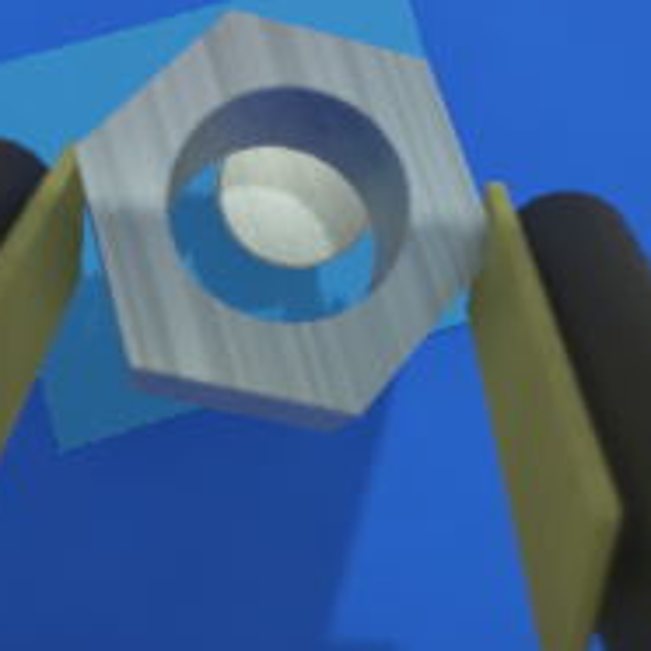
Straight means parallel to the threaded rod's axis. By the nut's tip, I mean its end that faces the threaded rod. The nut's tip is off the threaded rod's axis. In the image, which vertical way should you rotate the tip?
Up

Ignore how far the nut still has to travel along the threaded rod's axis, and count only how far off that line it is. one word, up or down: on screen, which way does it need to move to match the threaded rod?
up

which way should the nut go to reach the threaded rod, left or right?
right

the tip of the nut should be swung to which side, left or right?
right
